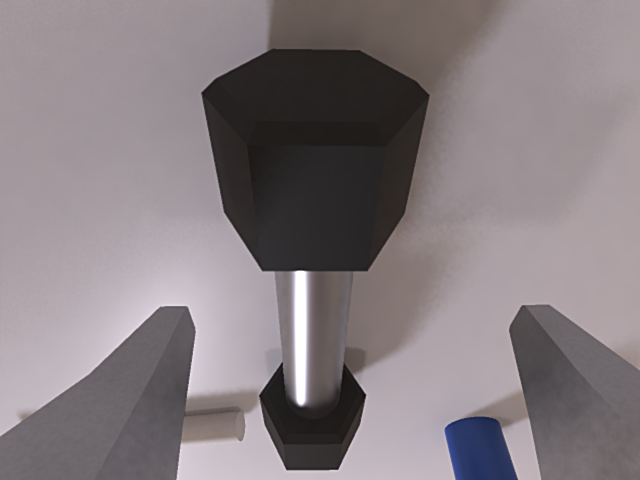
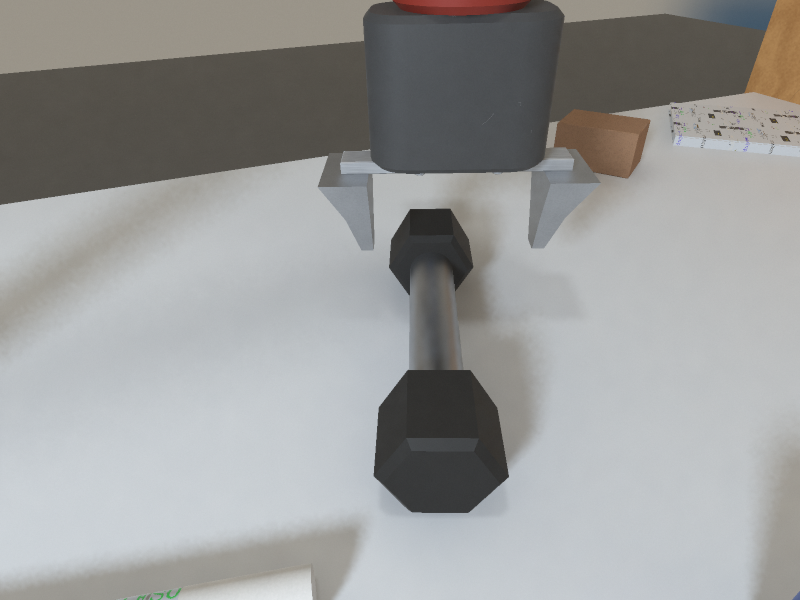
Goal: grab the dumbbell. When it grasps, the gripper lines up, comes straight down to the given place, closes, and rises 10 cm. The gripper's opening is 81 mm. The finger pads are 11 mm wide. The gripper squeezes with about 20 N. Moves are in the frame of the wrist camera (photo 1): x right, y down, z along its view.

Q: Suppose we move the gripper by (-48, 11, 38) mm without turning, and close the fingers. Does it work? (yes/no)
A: no

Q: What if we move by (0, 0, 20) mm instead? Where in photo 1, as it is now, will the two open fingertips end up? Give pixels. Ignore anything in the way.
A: (213, 306) and (482, 305)
